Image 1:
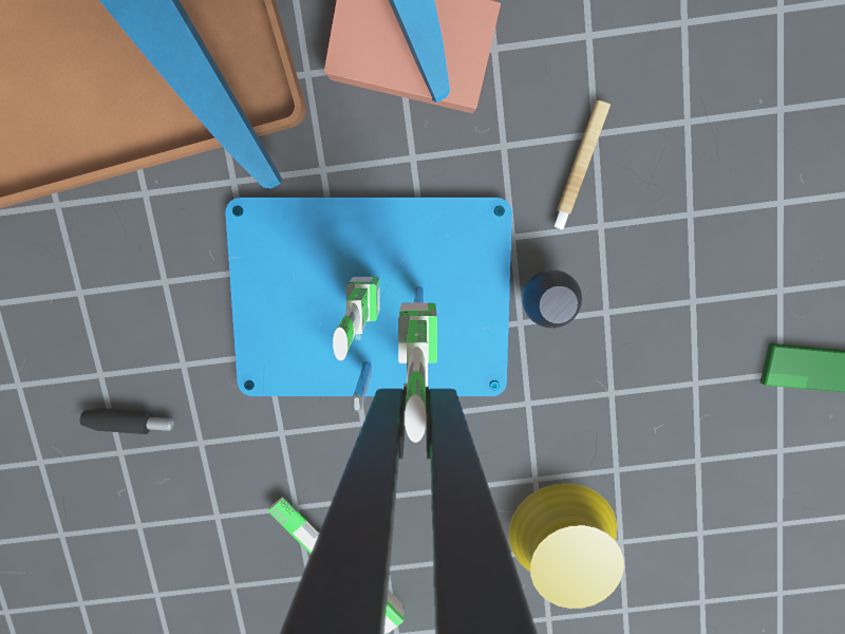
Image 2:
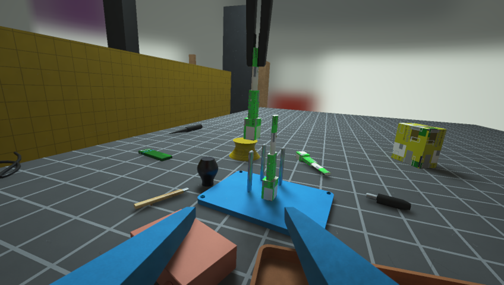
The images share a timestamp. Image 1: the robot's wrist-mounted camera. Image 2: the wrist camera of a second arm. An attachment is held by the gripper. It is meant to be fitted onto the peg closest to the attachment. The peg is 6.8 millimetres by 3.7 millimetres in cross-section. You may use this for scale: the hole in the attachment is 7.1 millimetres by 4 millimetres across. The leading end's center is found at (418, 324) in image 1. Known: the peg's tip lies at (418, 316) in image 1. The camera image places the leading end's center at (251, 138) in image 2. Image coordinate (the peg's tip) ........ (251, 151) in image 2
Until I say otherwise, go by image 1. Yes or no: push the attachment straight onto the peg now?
Yes. It's lined up and straight, so slide it straight on.

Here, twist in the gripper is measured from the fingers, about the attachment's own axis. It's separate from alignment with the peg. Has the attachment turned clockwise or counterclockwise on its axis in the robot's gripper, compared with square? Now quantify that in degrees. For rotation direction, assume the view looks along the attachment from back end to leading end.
0 degrees

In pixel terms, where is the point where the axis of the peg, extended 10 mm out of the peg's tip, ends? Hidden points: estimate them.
(418, 322)

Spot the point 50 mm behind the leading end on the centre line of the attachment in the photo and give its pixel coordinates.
(416, 368)

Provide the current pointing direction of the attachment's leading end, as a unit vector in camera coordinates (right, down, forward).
[0.00, -0.22, 0.98]

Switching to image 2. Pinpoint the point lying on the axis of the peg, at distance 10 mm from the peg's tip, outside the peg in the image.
(251, 141)

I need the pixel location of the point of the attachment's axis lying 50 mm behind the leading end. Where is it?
(254, 86)

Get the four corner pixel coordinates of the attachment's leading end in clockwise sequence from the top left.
(243, 139), (250, 136), (260, 137), (253, 140)

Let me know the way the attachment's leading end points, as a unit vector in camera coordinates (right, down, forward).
[-0.05, 0.97, 0.25]

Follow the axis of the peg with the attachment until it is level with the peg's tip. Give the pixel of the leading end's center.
(251, 151)

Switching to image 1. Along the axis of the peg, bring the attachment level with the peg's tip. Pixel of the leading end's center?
(418, 316)

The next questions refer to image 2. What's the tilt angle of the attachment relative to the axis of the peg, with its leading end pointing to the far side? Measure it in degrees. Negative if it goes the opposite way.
0

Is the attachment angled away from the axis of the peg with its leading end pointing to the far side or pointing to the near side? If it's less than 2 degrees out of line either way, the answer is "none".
none
